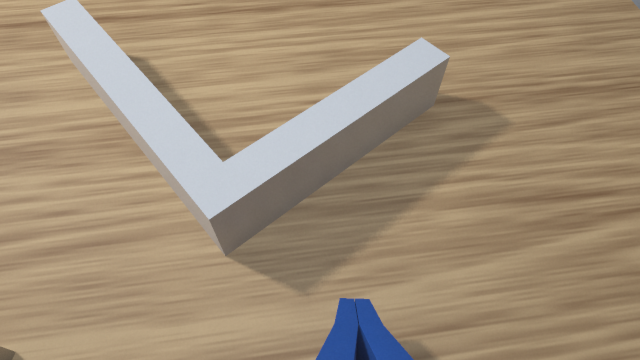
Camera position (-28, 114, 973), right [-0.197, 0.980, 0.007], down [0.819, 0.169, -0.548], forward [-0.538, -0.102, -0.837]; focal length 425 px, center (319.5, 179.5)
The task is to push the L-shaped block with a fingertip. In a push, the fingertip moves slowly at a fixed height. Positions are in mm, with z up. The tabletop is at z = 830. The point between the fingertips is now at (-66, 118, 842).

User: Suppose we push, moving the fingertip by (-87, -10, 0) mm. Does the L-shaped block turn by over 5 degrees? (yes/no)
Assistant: yes
